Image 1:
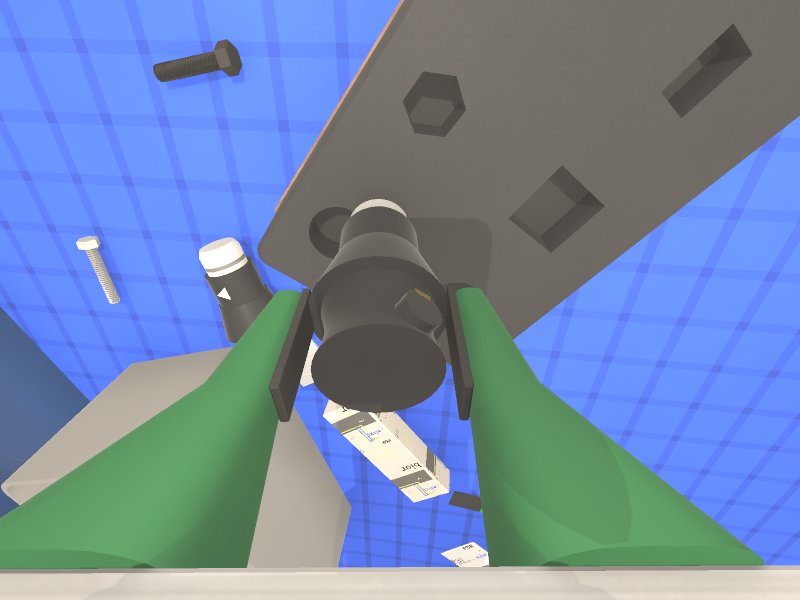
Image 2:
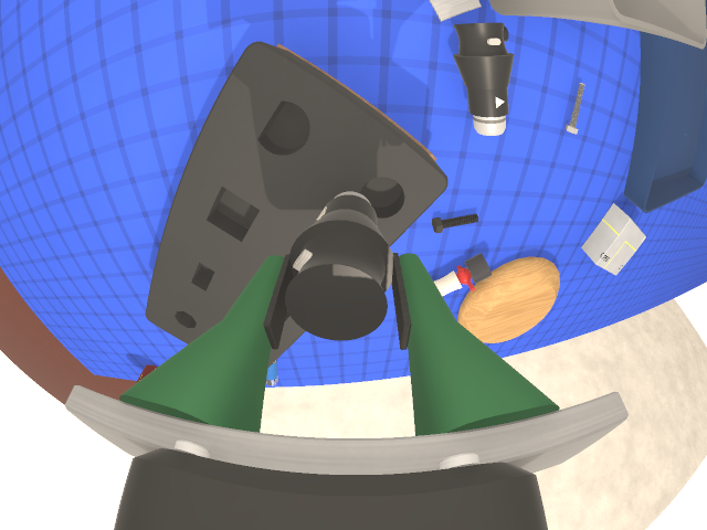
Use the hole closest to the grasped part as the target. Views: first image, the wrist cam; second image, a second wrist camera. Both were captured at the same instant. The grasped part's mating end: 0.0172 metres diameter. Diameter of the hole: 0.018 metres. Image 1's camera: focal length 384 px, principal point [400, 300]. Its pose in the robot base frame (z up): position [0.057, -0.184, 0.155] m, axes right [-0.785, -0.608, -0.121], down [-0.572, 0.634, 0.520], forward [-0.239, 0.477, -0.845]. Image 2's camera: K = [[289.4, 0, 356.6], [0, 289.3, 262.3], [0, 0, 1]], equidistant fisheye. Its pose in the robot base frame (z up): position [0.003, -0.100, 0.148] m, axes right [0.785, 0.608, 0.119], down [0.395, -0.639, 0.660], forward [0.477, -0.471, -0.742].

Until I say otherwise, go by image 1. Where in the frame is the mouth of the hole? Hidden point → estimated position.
[338, 234]
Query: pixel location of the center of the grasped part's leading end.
[378, 222]
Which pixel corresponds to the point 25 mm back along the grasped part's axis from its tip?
[379, 271]
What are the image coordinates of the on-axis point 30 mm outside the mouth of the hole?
[325, 293]
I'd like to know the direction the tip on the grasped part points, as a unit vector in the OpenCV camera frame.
[-0.04, -0.63, 0.77]
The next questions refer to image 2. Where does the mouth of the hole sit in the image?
[382, 198]
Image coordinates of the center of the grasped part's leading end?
[350, 209]
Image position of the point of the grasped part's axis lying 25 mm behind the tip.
[346, 239]
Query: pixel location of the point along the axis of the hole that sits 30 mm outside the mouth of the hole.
[387, 236]
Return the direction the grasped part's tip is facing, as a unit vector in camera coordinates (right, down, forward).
[0.05, -0.56, 0.83]
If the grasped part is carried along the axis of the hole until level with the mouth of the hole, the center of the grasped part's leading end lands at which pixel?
[351, 208]
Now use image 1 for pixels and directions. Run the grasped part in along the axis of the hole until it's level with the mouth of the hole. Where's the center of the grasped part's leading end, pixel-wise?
[379, 220]
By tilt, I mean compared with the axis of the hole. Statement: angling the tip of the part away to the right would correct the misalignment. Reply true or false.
true
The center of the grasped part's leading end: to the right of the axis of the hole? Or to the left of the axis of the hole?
Right
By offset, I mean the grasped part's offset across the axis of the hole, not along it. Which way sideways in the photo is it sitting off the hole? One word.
right
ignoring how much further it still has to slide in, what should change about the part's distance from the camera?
make it farther
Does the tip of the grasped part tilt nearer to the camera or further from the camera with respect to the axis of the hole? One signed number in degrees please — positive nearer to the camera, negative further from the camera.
1
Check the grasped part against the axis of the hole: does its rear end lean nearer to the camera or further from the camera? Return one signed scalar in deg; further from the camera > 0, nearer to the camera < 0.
1
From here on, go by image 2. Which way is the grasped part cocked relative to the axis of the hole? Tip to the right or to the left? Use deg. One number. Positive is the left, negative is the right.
-1
